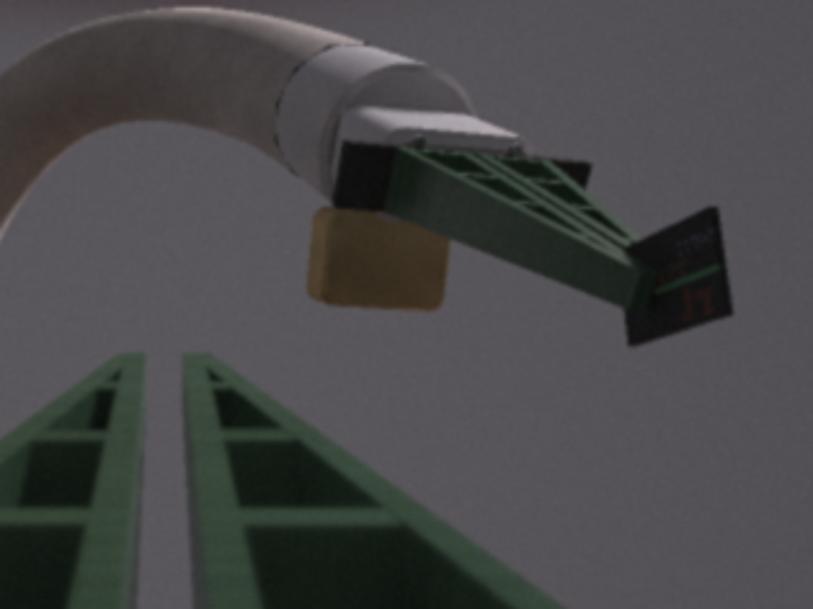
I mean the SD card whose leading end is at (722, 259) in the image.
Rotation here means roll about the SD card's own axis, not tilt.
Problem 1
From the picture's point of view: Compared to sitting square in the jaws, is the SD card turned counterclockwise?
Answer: Yes

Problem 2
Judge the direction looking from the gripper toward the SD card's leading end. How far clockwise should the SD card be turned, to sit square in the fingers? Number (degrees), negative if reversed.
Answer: -3
